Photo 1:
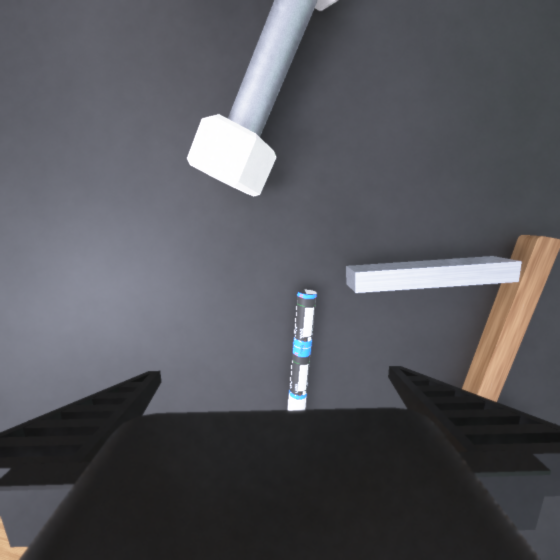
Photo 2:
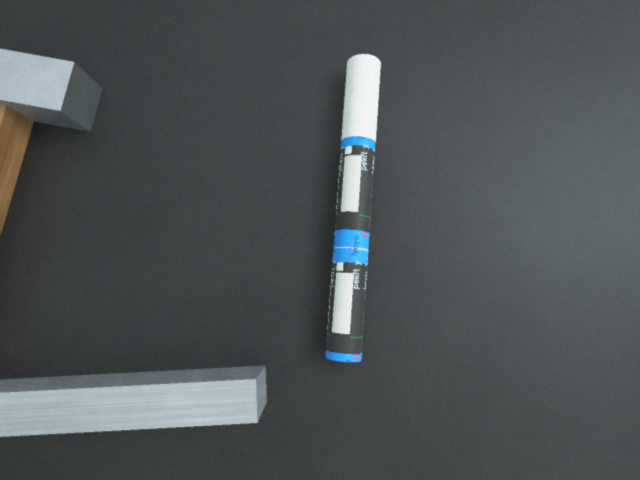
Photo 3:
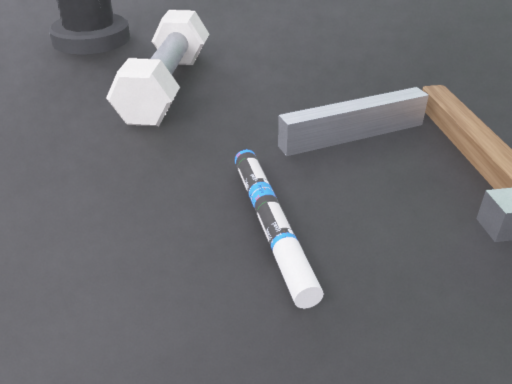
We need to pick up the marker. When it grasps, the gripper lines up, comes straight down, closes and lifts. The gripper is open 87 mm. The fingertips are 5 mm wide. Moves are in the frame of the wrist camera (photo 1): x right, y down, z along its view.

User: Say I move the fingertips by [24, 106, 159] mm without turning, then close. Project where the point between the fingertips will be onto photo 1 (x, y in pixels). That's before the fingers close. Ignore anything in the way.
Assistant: [302, 426]

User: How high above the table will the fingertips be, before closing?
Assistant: 9 mm

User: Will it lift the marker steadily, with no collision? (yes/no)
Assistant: yes
